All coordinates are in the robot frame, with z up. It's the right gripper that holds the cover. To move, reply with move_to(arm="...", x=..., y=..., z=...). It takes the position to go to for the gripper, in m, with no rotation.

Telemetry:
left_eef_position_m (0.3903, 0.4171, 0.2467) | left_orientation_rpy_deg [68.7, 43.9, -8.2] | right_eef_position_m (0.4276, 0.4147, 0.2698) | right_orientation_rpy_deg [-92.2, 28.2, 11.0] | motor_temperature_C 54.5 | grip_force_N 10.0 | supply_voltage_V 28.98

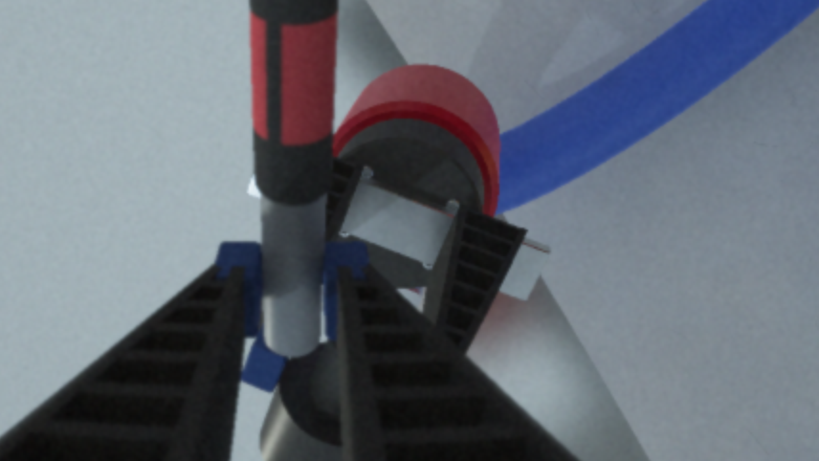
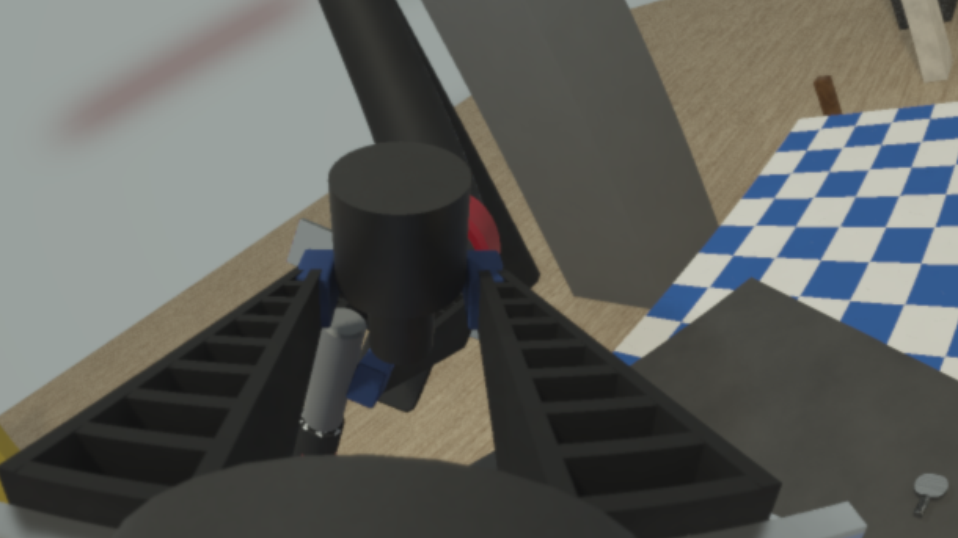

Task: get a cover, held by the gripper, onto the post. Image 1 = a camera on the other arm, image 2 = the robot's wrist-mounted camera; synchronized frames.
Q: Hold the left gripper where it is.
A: move_to(arm="left", x=0.3903, y=0.4171, z=0.2467)
